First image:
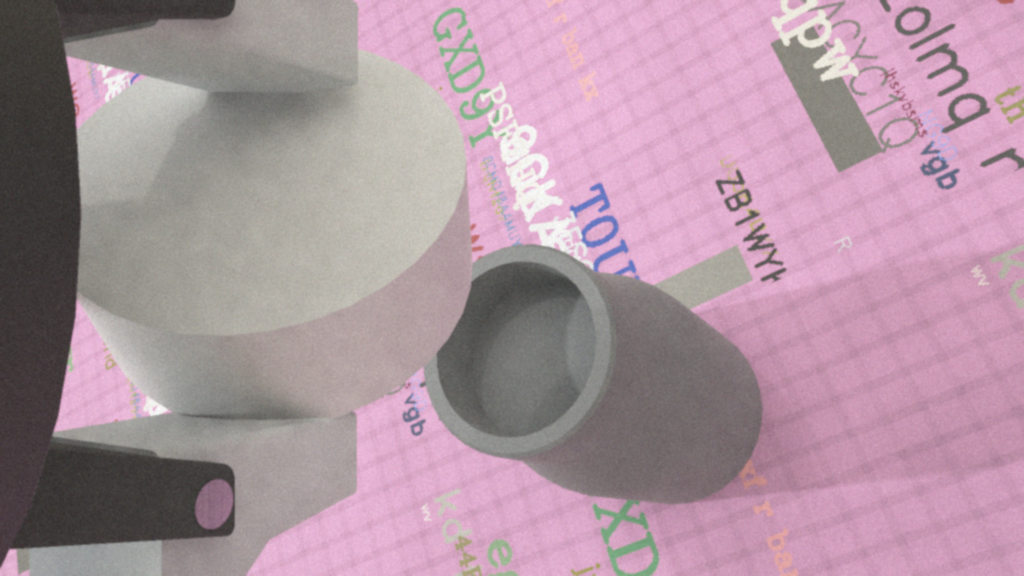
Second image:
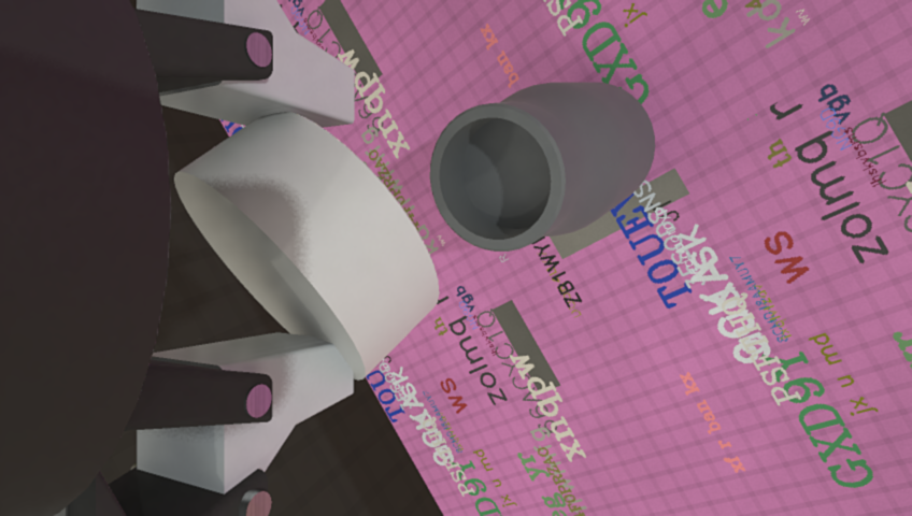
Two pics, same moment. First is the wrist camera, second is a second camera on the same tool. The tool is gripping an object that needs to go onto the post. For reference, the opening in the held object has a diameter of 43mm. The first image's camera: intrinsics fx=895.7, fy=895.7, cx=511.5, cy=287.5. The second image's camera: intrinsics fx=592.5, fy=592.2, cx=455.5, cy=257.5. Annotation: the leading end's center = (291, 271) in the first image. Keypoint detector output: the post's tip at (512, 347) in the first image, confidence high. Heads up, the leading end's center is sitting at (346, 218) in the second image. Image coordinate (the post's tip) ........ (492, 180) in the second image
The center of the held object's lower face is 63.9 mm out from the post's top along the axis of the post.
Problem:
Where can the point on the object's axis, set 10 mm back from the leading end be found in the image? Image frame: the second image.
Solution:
(306, 252)

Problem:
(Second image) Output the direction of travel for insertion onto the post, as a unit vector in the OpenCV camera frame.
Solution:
[0.47, -0.25, 0.85]

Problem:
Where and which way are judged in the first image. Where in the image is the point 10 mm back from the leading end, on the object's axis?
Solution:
(275, 219)

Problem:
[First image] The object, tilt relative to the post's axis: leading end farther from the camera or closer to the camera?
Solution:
Farther

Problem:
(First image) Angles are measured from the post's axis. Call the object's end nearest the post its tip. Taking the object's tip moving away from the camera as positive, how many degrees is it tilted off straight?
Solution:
15°

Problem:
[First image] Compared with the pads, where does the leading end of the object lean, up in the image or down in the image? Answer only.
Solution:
Down

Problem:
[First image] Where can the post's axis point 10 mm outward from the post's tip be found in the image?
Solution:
(487, 337)

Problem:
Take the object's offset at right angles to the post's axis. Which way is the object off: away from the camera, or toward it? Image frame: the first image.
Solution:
toward

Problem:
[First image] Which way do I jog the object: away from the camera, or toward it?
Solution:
away

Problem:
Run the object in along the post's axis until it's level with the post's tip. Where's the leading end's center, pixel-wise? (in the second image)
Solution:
(489, 173)

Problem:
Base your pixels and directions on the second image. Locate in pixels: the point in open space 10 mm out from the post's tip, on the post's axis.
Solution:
(476, 185)

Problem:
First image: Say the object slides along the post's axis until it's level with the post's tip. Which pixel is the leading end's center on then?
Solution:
(514, 356)

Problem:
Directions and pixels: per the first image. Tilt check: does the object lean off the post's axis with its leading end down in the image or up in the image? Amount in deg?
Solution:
32 degrees down

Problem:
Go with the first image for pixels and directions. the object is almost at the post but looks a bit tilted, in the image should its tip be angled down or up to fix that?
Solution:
its tip should be angled up.

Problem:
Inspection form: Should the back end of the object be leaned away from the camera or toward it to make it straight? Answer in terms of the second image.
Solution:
The back end should be leaned 29° toward the camera.

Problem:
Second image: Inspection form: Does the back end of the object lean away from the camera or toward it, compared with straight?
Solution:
The back end leans 29° away from the camera.
